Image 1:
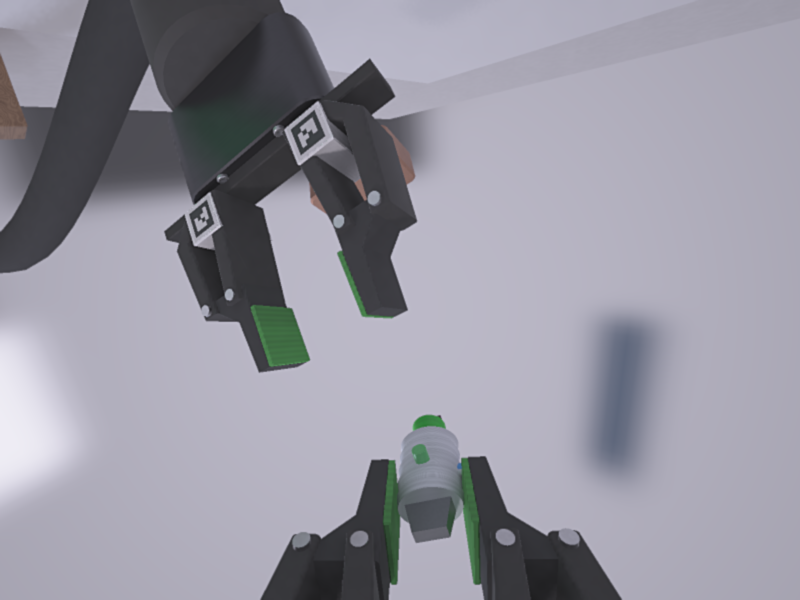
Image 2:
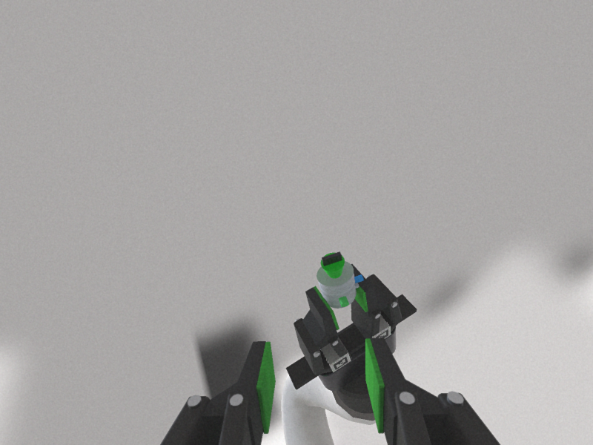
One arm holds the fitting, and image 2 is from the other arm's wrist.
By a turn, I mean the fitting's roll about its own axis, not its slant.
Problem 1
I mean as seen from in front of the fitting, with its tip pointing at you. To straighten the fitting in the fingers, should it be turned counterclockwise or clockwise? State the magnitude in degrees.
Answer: counterclockwise, 14°
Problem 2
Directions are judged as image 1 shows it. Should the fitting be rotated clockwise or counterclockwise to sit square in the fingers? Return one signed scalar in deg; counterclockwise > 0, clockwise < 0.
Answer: -14
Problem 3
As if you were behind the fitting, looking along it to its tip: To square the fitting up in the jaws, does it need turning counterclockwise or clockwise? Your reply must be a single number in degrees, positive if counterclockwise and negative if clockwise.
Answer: -14
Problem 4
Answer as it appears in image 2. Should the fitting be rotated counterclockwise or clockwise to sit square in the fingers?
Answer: counterclockwise
